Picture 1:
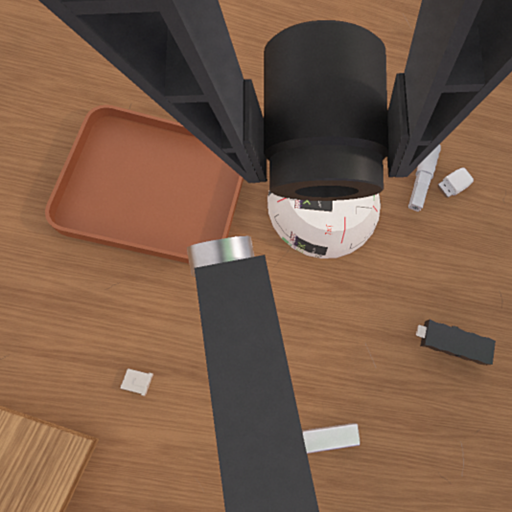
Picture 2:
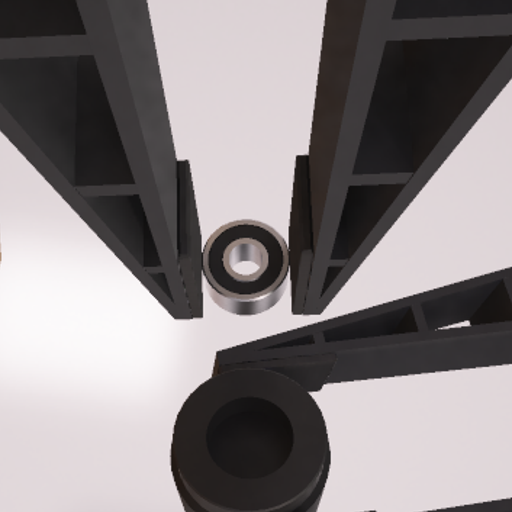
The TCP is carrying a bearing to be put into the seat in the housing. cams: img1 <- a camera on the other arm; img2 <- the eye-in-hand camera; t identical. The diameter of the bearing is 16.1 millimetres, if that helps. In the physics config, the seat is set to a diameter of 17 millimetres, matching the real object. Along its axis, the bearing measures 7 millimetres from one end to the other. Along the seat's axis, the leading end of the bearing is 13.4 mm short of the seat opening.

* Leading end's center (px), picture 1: (219, 242)
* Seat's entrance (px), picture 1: (326, 191)
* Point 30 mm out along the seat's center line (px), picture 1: (328, 305)
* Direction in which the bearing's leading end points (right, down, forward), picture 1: [-0.19, -0.98, 0.05]
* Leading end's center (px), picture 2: (246, 275)
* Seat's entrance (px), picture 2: (249, 436)
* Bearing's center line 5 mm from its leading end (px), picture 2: (245, 264)
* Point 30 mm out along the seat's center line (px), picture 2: (248, 368)
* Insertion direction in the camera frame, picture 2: [0.03, 0.38, 0.92]
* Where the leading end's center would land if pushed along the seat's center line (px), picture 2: (246, 312)
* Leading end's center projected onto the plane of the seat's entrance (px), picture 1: (219, 190)

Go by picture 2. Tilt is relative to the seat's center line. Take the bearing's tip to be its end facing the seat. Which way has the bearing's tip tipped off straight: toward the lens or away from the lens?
Away from the lens, by 10°.

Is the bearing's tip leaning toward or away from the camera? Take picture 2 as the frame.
It's leaning away from the camera.

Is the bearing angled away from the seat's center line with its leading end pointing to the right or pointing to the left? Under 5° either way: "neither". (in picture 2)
neither

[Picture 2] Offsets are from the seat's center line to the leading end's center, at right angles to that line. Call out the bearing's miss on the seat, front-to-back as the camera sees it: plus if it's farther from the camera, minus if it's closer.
+27.9 mm
